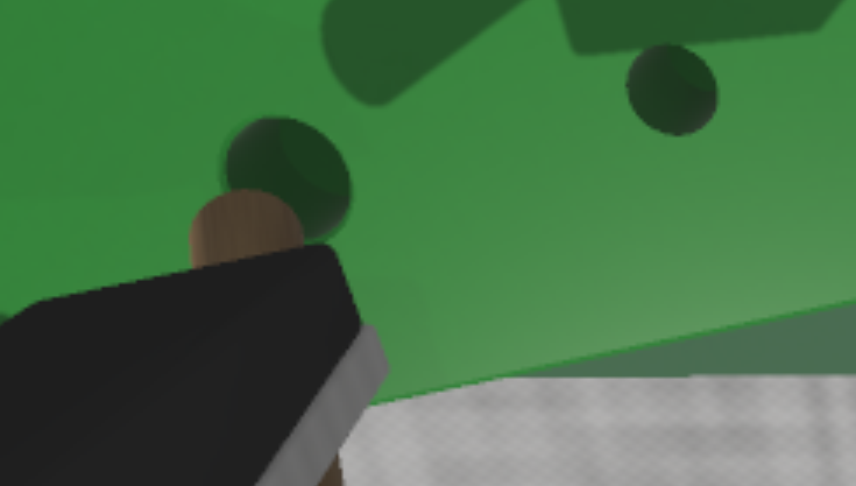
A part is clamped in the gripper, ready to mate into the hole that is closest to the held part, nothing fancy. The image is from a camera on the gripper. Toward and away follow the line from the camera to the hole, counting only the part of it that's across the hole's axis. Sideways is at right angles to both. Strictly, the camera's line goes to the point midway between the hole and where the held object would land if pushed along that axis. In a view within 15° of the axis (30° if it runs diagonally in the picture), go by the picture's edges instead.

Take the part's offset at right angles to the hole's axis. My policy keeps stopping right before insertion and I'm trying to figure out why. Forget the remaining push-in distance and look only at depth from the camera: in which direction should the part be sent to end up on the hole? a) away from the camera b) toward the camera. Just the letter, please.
a

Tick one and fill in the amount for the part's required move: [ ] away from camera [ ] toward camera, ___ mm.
Away from camera, 2 mm

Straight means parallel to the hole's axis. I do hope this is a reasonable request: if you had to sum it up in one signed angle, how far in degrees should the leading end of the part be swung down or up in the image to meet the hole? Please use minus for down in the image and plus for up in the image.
-21°

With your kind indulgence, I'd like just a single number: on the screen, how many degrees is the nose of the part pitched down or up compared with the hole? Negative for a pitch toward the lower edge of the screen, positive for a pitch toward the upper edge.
+21°

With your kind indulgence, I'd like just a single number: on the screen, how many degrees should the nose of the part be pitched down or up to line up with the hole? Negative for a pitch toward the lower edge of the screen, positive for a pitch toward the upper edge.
-21°

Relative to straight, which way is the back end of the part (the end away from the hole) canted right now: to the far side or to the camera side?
Camera side

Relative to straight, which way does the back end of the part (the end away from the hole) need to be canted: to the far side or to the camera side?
Far side

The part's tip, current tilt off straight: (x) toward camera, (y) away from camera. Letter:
y
